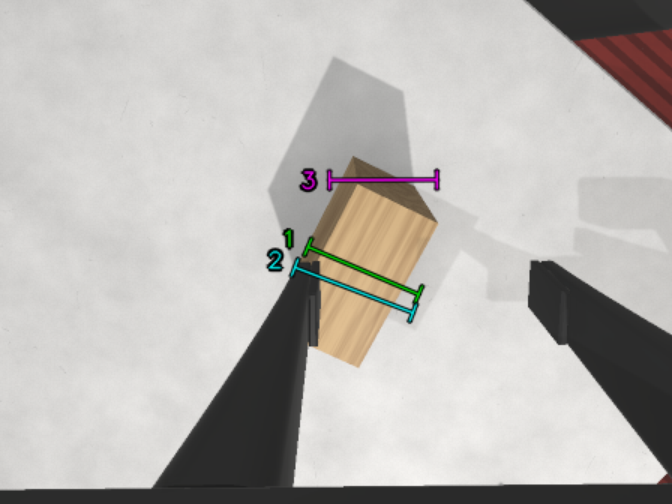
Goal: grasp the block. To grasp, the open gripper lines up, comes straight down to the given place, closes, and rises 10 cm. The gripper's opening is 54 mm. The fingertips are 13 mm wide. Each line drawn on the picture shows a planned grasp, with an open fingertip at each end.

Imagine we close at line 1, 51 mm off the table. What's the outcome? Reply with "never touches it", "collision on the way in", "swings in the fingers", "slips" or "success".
success
